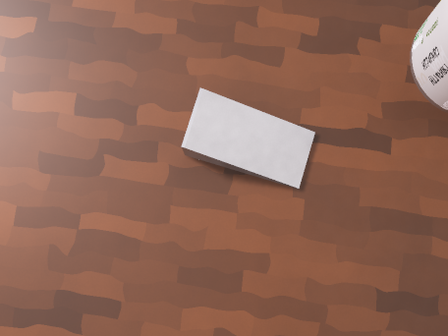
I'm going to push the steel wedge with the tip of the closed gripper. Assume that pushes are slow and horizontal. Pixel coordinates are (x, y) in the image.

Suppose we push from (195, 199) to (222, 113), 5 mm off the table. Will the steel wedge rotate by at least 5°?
Yes.
